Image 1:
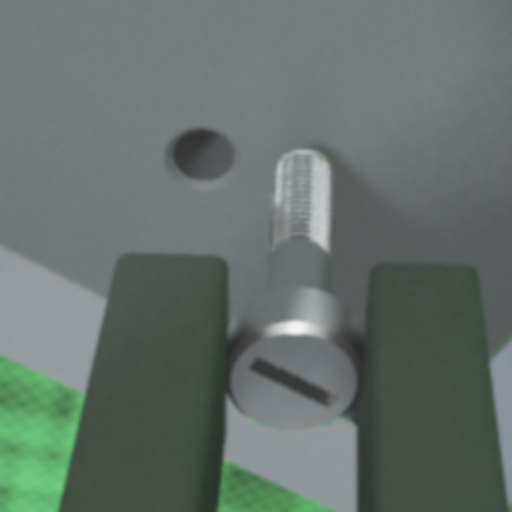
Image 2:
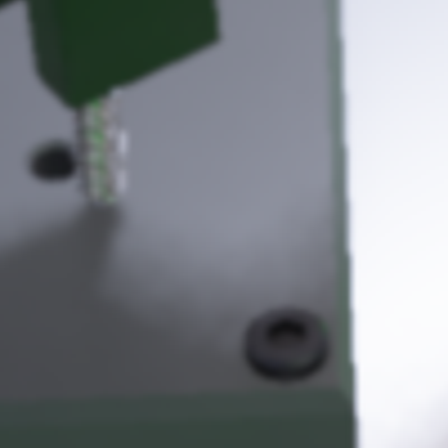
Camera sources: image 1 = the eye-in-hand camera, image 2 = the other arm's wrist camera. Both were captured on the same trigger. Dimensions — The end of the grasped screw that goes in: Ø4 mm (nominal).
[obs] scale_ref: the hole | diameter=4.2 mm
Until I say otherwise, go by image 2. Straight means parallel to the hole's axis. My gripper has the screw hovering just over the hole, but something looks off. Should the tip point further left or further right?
Further right.
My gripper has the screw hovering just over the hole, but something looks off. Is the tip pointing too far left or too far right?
Too far left.
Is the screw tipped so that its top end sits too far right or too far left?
right
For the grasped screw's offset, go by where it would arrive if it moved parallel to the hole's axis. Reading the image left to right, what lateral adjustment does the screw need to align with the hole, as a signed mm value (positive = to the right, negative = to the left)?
-4 mm
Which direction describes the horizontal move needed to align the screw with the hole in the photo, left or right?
Left
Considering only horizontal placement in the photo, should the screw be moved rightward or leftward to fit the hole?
It should be moved leftward.
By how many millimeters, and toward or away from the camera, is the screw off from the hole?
6 mm toward the camera.
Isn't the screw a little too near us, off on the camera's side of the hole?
Yes
